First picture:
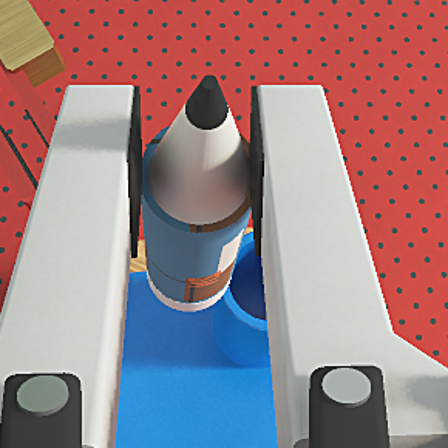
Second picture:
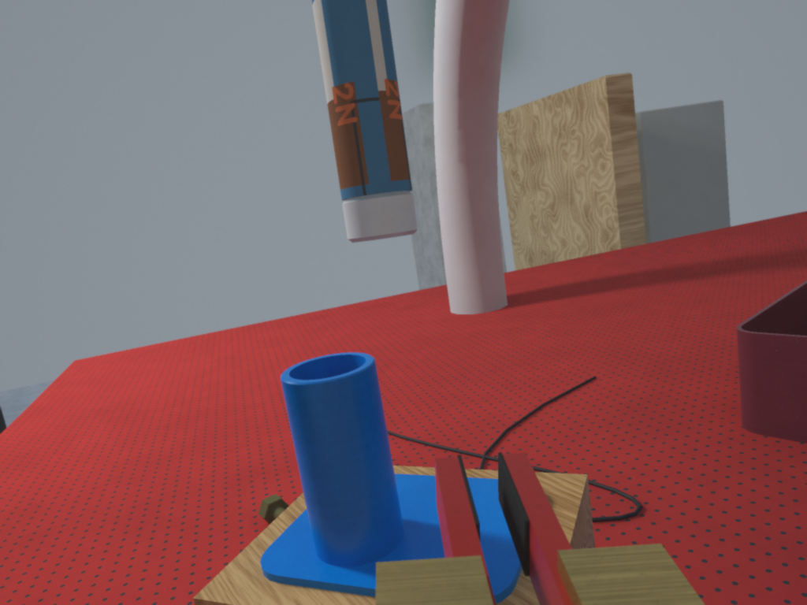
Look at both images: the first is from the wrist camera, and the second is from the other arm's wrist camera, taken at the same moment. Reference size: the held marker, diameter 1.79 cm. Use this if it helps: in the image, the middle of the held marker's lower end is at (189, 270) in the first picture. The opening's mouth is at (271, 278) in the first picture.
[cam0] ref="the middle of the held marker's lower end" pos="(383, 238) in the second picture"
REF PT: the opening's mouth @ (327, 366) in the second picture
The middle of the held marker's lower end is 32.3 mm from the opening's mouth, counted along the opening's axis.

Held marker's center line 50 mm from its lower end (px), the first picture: (196, 209)
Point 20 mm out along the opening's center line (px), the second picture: (314, 294)
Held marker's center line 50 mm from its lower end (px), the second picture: (353, 33)
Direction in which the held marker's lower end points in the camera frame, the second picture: [0.14, 0.98, 0.13]
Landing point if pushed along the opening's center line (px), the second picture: (403, 359)
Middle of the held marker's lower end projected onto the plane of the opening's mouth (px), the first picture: (188, 305)
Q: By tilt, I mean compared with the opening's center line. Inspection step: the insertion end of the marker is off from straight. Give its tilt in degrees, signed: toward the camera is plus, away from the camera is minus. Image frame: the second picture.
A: 3°
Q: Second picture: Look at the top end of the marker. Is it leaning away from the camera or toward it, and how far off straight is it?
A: Away from the camera, 3 degrees
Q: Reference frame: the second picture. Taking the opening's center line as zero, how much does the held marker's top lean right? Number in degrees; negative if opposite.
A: 1
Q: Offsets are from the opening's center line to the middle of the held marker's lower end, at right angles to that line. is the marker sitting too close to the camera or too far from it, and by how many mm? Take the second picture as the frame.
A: too close to the camera, 6.5 mm
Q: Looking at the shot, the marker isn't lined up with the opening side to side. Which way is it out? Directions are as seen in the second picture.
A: Right
